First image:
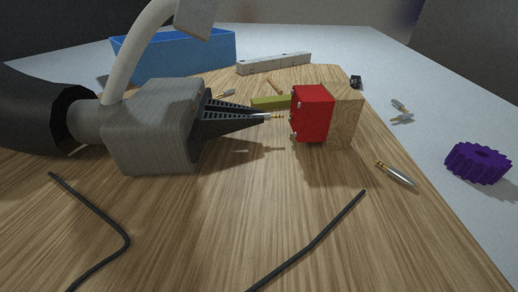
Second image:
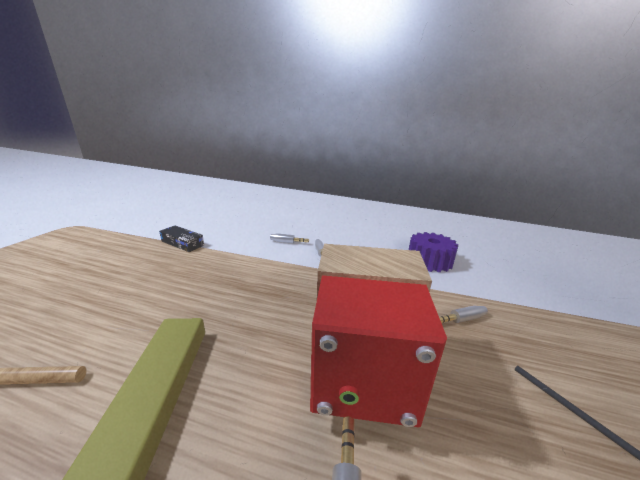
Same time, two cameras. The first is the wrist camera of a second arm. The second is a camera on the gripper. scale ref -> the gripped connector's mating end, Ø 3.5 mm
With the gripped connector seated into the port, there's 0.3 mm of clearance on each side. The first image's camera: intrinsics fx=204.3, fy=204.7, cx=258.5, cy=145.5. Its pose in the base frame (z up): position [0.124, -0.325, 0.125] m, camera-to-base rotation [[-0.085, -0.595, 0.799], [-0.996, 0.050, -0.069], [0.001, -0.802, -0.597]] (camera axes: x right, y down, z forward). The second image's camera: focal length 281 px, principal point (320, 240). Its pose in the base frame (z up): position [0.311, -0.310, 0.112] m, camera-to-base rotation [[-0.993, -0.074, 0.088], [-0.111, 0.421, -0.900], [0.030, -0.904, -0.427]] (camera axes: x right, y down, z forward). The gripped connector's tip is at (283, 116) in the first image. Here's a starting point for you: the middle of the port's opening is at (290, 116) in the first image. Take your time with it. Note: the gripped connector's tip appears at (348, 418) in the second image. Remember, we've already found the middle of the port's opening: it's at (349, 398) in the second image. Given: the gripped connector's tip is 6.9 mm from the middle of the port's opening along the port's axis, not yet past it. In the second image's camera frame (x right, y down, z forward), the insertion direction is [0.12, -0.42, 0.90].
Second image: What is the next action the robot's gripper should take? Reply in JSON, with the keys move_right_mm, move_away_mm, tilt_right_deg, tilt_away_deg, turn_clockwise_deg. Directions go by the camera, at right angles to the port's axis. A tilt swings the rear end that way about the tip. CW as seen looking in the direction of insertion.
{"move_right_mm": -0.1, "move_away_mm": 0.0, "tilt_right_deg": 0, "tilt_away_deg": 0, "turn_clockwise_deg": 0}
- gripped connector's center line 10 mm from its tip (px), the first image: (274, 116)
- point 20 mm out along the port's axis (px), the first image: (271, 116)
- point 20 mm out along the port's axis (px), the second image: (347, 467)
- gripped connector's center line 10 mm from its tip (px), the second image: (347, 454)
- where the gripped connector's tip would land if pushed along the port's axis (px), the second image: (349, 398)
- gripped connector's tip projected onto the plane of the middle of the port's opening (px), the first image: (290, 116)
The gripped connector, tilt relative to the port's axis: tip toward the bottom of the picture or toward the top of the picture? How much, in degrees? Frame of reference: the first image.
0°
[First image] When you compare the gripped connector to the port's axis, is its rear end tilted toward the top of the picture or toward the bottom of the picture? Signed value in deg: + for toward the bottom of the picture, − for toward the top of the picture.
0
